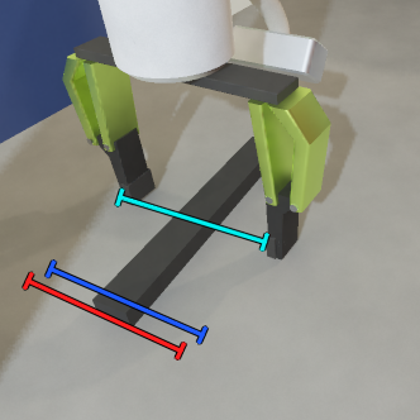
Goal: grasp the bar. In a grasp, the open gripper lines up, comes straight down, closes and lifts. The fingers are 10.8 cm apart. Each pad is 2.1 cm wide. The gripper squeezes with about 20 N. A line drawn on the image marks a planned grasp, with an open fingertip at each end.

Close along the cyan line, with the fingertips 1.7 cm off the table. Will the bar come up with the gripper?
No
